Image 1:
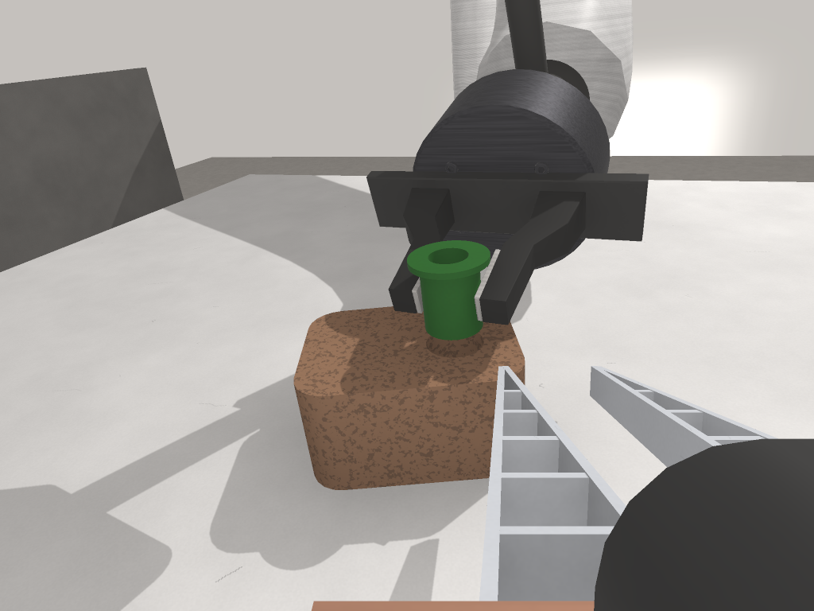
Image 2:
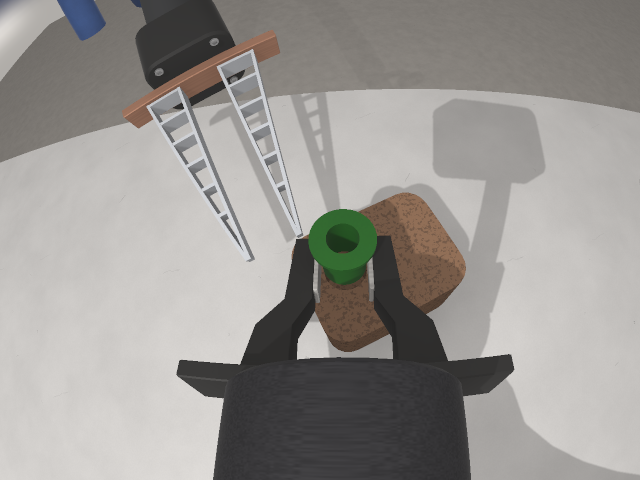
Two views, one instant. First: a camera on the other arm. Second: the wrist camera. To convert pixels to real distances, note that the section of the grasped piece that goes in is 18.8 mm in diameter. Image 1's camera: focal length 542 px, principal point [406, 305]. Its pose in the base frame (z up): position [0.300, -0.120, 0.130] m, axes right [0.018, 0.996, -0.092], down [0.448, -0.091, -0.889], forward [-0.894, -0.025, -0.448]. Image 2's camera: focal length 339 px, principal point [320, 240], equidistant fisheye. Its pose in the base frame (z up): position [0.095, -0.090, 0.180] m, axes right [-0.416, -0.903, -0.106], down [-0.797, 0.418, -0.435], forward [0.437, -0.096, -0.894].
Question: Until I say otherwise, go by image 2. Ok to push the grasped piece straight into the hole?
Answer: Yes. It's lined up and straight, so guide it straight in.
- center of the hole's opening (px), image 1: [454, 341]
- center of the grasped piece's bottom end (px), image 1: [454, 325]
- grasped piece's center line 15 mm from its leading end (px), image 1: [450, 283]
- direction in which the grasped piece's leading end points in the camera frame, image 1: [0.11, 0.88, 0.46]
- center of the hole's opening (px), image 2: [345, 269]
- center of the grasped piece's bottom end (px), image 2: [344, 264]
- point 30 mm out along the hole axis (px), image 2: [342, 240]
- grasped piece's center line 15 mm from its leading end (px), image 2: [343, 249]
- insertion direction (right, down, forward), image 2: [0.11, 0.44, 0.89]
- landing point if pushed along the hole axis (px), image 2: [345, 269]
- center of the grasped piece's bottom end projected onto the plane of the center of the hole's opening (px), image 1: [455, 342]
